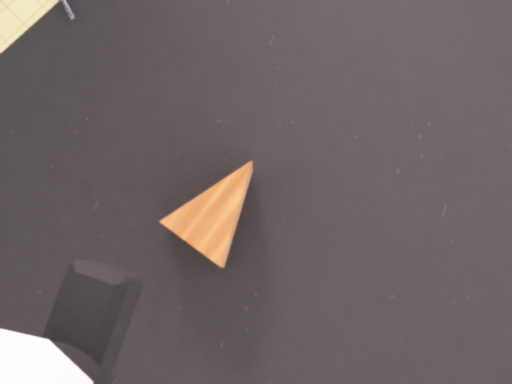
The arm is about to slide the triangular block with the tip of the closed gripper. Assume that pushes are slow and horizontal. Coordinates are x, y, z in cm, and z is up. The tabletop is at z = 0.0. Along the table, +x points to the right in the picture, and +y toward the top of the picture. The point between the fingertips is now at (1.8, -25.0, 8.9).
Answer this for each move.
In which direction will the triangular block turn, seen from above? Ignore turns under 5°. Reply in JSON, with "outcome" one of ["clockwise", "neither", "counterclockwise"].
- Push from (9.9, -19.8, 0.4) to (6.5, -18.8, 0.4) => {"outcome": "clockwise"}
